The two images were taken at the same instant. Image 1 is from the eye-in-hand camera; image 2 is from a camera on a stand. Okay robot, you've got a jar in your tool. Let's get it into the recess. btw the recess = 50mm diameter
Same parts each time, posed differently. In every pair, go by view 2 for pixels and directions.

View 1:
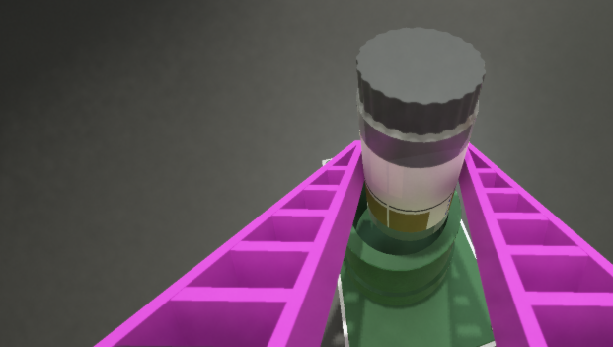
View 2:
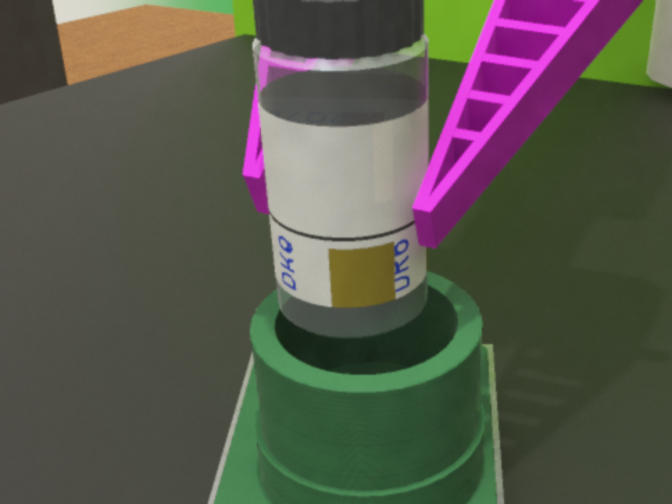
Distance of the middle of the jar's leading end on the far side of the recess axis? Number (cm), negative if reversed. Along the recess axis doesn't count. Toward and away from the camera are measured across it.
0.25

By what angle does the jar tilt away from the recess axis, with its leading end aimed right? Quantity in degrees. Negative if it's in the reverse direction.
0.0

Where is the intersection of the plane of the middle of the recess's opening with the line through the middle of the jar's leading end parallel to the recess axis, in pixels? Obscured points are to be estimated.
(354, 315)

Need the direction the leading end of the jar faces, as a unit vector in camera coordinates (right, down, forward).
[0.00, 0.83, 0.56]

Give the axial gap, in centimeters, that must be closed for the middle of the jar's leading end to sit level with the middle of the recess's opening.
0.47 cm

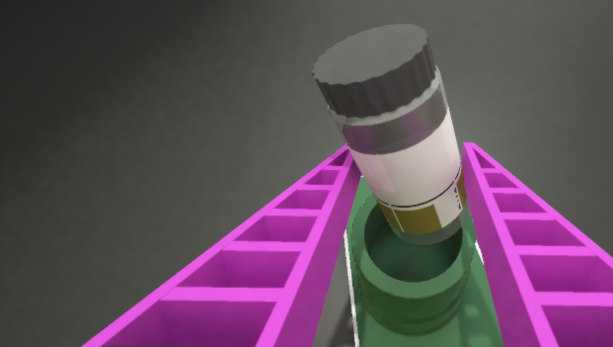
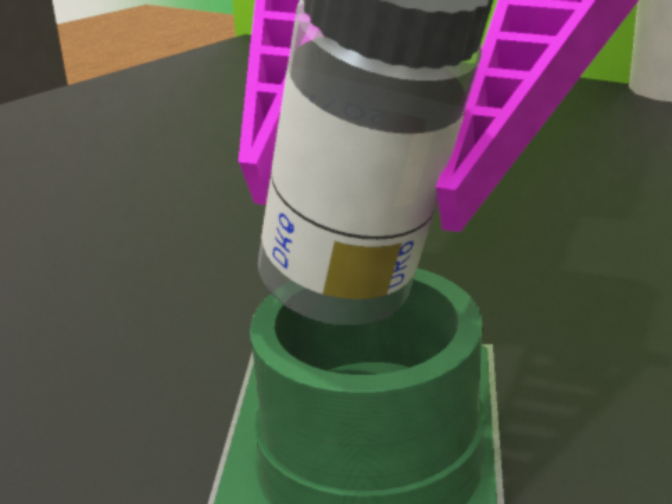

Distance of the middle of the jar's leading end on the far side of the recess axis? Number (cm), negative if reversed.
-0.09

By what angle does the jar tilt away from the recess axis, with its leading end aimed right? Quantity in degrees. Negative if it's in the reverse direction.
-12.6

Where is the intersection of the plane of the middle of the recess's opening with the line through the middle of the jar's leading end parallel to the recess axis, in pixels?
(337, 323)

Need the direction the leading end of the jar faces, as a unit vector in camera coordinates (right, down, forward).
[-0.23, 0.70, 0.67]

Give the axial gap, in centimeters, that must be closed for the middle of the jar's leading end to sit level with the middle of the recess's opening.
1.49 cm

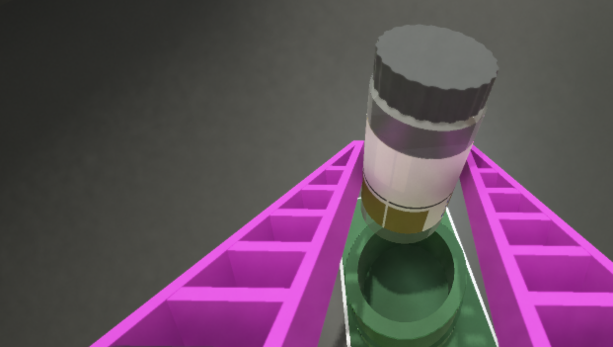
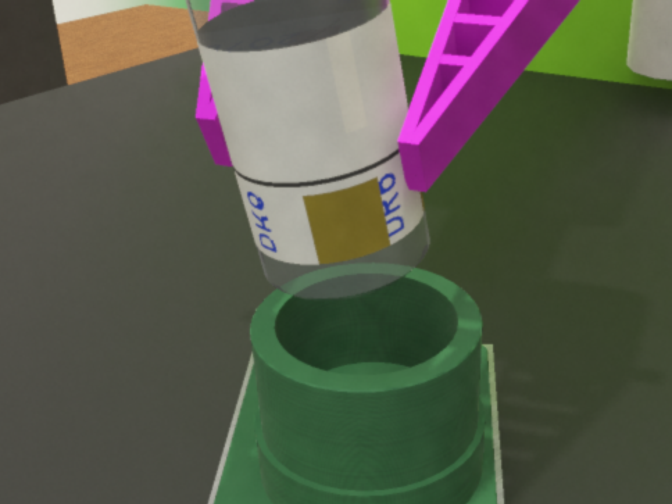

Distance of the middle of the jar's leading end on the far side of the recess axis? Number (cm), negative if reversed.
-1.74

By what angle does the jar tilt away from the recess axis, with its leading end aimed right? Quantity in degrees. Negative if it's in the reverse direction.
8.7

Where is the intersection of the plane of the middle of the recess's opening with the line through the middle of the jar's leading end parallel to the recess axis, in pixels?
(353, 358)

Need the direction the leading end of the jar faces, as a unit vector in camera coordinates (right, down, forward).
[0.15, 0.81, 0.57]

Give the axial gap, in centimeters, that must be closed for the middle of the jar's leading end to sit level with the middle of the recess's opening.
2.94 cm

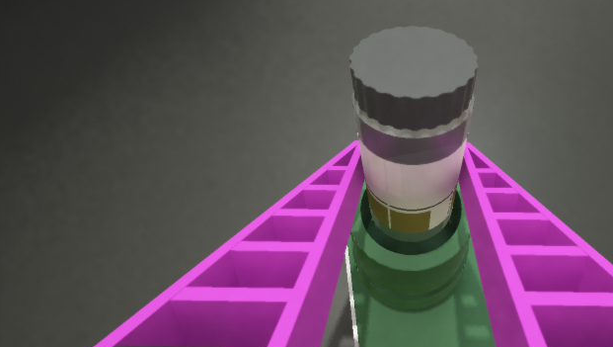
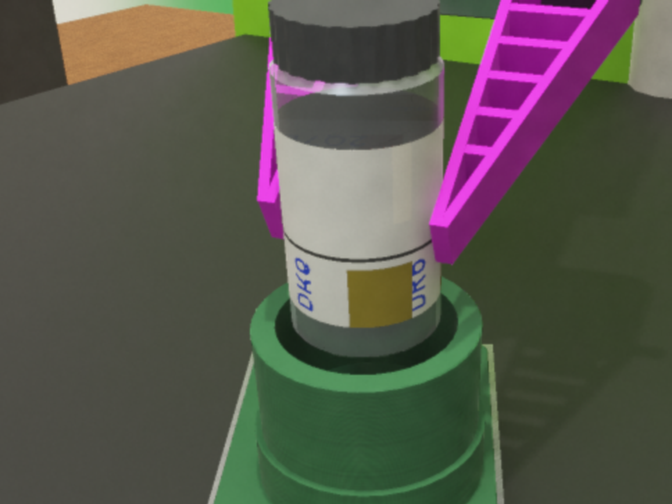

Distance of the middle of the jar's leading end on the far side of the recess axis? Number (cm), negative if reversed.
0.00

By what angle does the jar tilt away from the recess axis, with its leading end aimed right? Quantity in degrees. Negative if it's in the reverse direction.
0.0

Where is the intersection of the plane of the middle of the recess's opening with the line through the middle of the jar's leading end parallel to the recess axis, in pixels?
(366, 320)

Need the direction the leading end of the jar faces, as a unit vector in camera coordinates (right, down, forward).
[0.00, 0.83, 0.56]

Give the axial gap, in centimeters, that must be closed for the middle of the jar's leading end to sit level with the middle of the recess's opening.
0.01 cm

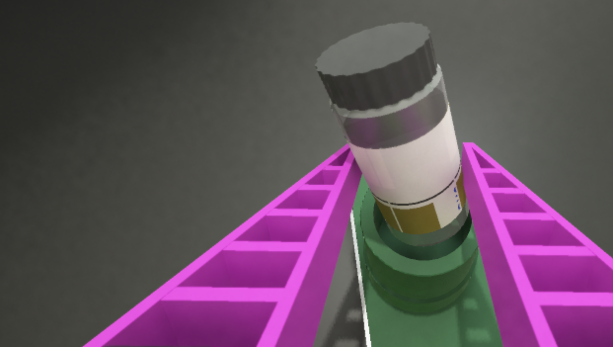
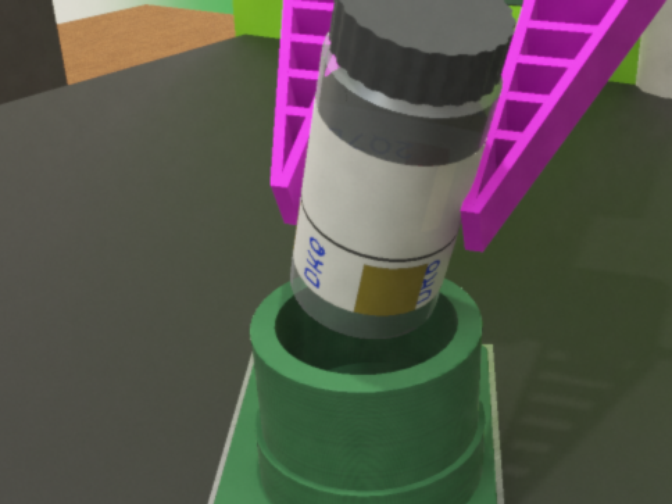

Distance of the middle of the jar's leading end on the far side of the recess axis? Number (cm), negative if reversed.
0.46

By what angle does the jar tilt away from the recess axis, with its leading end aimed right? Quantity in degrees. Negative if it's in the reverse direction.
-10.7

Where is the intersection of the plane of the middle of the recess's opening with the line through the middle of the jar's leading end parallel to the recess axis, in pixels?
(364, 311)

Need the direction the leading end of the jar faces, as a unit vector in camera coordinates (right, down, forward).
[-0.20, 0.67, 0.72]

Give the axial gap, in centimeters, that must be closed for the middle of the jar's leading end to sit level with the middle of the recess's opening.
0.73 cm

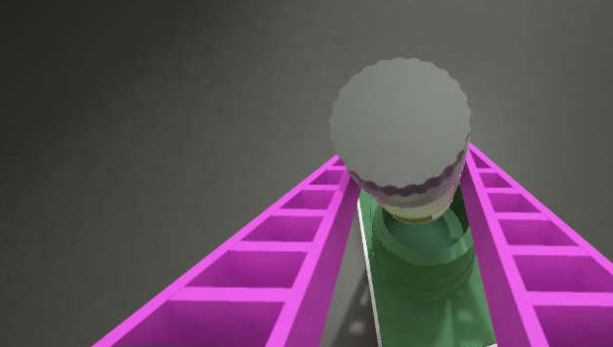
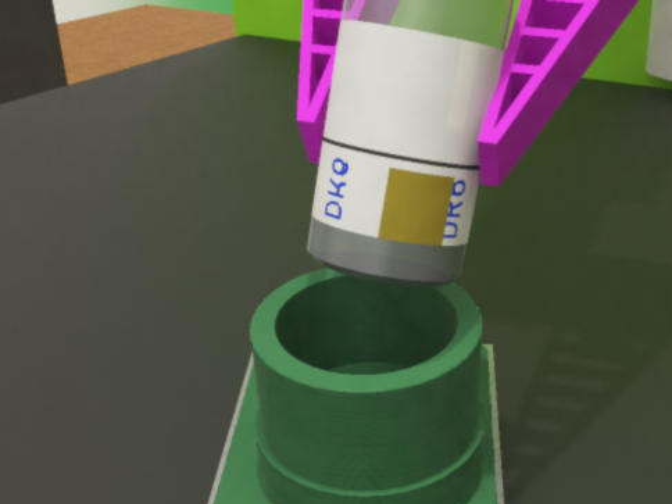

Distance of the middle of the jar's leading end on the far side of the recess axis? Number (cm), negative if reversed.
-0.42

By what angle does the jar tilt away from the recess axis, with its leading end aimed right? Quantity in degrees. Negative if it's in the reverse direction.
-11.3

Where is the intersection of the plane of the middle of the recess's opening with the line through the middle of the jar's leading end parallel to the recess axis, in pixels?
(384, 328)

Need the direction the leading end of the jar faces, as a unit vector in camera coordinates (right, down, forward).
[-0.18, 0.95, 0.25]

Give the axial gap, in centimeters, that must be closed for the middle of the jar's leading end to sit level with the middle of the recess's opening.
1.87 cm
